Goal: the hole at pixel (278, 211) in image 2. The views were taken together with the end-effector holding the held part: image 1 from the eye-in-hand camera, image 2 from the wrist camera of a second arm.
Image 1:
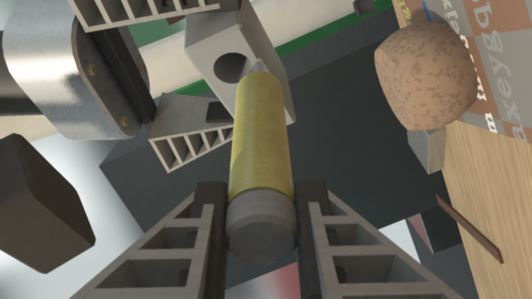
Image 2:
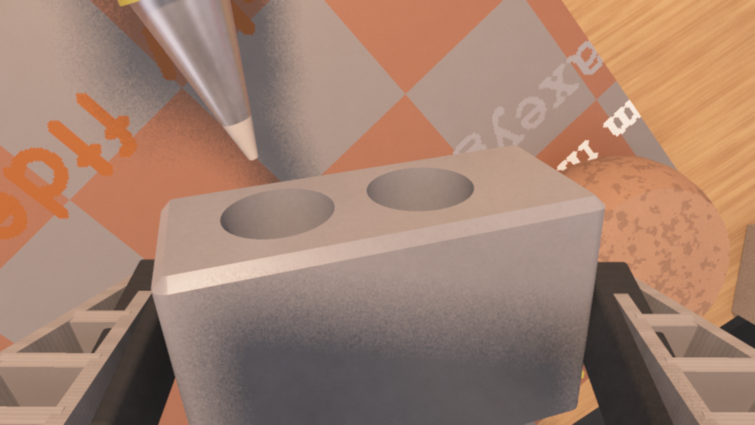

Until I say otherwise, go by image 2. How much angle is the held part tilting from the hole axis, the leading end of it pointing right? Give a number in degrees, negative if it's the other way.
14
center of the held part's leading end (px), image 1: (259, 60)
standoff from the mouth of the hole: 4.1 mm
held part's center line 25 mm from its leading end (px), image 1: (259, 90)
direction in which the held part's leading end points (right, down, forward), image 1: [-0.02, -0.60, 0.80]
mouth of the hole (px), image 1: (232, 68)
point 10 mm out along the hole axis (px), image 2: (268, 144)
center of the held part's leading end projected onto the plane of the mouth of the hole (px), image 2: (257, 181)
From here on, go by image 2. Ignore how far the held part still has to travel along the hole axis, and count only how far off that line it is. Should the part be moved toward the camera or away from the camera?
toward the camera
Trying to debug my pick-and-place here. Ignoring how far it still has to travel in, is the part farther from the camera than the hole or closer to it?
Farther
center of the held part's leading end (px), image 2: (253, 157)
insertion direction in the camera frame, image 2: [0.05, 0.89, 0.44]
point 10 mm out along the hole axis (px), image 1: (234, 84)
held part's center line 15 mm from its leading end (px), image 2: (212, 65)
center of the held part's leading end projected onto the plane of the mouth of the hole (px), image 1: (258, 53)
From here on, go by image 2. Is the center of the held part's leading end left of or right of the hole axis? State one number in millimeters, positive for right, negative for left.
-2.3
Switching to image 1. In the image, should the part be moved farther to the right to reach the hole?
No
